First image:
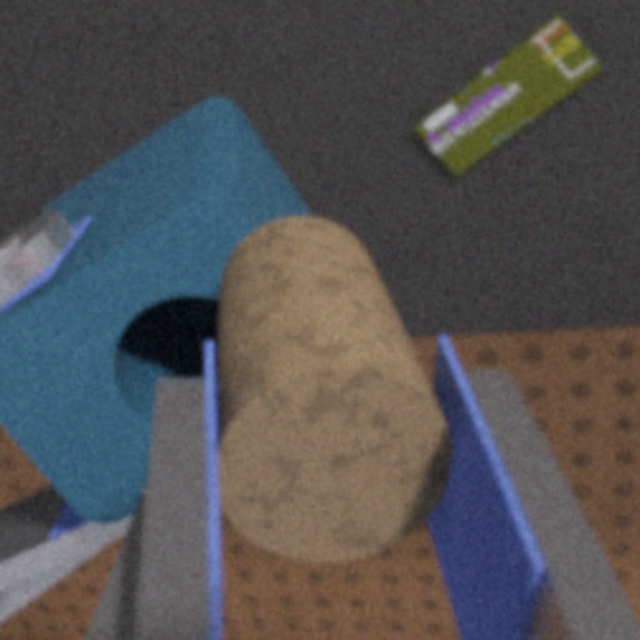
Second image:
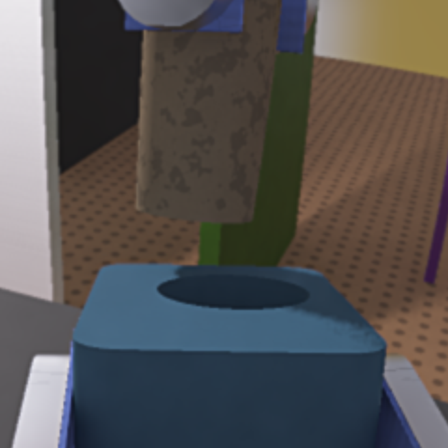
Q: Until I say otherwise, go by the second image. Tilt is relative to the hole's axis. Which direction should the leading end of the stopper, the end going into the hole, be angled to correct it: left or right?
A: right

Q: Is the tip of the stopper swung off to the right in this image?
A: No.

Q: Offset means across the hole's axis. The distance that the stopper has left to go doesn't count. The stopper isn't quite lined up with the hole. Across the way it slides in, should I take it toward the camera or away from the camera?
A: toward

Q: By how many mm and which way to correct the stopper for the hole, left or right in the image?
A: 7.1 mm right
